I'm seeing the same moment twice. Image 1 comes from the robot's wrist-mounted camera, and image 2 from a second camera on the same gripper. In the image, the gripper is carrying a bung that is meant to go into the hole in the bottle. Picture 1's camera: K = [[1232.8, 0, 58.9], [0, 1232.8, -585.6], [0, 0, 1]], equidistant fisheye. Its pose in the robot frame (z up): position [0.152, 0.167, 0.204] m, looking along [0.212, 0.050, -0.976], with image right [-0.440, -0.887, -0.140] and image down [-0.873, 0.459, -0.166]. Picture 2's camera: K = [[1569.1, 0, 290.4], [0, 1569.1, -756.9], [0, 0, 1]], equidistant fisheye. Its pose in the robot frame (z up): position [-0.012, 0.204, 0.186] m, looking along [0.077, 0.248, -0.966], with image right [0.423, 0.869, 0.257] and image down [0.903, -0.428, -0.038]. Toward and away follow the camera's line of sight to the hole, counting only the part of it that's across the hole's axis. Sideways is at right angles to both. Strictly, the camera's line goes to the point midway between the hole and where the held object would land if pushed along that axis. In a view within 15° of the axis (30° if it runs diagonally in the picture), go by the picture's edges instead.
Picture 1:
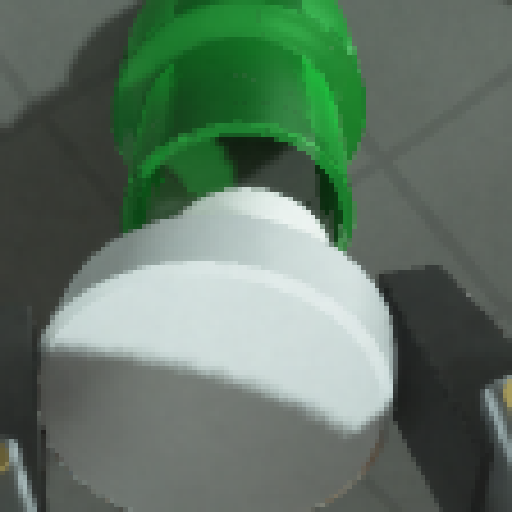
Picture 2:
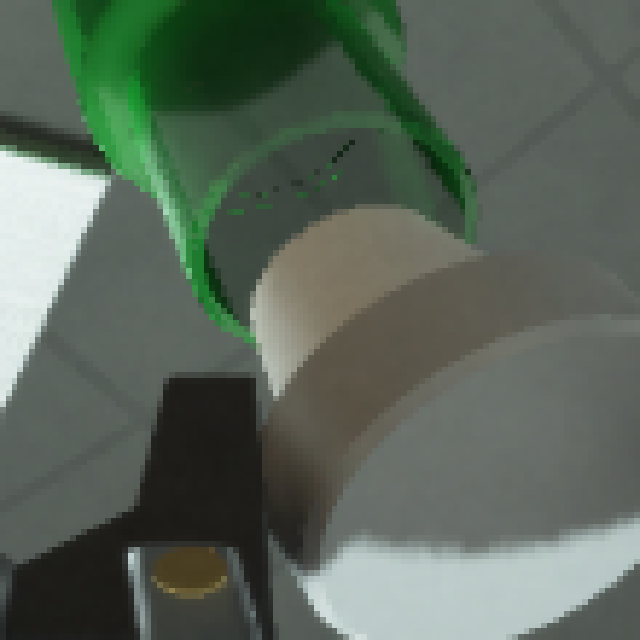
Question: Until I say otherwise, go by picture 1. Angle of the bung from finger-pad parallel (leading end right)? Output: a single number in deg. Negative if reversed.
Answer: 18
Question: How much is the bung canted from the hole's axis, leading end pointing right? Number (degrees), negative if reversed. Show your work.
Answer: Leading end at (246, 257)
30 mm back along its center line: (210, 399)
If it were straight, that would be at (244, 400)
The difference has a component of 34.7 px left
At about 10.69 px/mm, that's 34.7 / 10.69 = 3.2 mm
Its rear end leans asin(3.2 / 30) = 6° that way, so its leading end points right
Answer: 6
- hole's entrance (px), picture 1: (237, 223)
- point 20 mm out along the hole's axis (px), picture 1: (235, 304)
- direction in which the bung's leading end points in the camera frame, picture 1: [0.25, 0.16, 0.96]
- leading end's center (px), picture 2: (353, 293)
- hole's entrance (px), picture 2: (337, 241)
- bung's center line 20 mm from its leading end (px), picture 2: (453, 417)
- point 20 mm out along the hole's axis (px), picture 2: (405, 360)
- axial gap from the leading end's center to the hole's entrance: 8.9 mm
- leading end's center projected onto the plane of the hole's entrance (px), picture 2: (325, 242)
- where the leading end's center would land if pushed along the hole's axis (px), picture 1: (246, 224)
